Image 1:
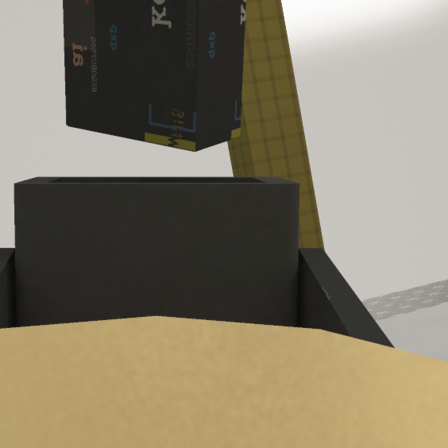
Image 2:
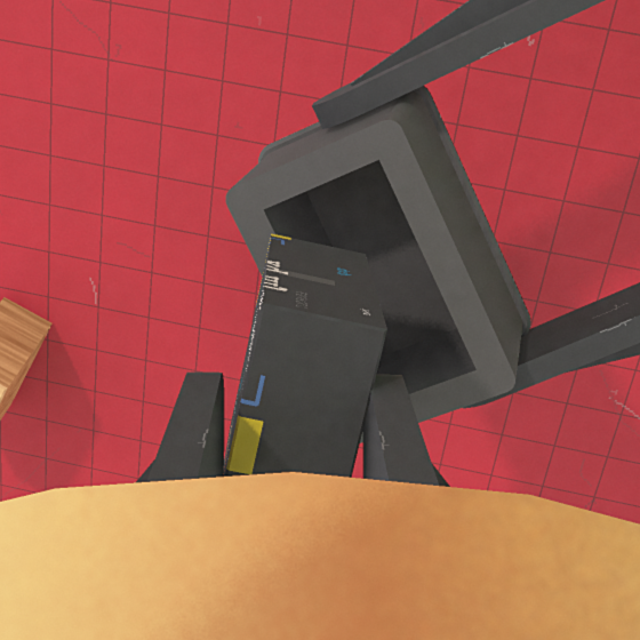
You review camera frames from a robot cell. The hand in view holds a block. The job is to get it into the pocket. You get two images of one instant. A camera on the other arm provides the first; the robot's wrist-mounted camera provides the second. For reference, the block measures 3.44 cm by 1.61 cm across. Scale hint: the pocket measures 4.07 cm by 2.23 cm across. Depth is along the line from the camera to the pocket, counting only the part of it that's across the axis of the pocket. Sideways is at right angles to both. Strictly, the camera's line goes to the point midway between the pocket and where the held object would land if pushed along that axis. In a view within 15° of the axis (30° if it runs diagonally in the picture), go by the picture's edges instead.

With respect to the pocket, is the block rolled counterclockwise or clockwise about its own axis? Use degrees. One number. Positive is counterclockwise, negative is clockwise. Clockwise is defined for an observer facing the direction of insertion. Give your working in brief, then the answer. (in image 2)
Across its tip, its midline runs from [250, 331] to [342, 350]
Matched to the pocket, that would run from [254, 360] to [339, 321]
So it's rolled about 38° clockwise
So: -38
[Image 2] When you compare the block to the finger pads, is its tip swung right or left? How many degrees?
0 degrees
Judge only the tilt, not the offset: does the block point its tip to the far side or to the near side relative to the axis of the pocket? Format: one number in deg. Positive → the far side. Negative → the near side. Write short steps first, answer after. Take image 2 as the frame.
Tip at [296, 340]
50 mm back along its center line: [295, 439]
If it were straight, that would be at [213, 477]
The difference has a component of 66.9 px to the near side
At about 6.65 px/mm, that's 66.9 / 6.65 = 10.1 mm
Its rear end leans asin(10.1 / 50) = 12° that way, so its tip points to the far side
So: +12
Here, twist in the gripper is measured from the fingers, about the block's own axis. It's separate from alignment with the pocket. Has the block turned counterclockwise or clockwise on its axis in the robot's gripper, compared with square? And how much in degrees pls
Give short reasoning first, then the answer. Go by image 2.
Across its tip, its midline runs from [250, 331] to [342, 350]
Square in the fingers, that would run from [249, 340] to [343, 341]
So it's rolled about 11° clockwise
So: Clockwise, 11 degrees
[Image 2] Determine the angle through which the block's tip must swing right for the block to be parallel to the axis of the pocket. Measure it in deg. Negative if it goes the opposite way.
+8
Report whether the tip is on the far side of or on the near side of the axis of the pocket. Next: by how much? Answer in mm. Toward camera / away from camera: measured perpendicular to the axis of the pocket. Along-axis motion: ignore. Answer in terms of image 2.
Far side, 10.9 mm
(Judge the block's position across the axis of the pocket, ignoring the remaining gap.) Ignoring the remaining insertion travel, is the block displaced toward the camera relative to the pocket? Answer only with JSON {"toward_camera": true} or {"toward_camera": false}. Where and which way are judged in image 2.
{"toward_camera": false}
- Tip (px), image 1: [151, 131]
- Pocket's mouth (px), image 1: [156, 179]
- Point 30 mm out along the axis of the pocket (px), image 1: [156, 25]
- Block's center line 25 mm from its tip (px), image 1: [152, 10]
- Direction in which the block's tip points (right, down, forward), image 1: [-0.01, 0.94, 0.35]
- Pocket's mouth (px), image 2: [370, 290]
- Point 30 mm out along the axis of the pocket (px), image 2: [338, 353]
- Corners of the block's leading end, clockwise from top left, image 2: [271, 233], [365, 253], [321, 444], [230, 425]
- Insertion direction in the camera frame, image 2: [0.21, -0.32, 0.92]
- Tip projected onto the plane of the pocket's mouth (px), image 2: [308, 321]
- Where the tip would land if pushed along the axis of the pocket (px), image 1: [151, 177]
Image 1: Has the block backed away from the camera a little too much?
Yes
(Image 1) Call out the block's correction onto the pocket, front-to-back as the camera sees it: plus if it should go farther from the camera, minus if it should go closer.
-12.8 mm
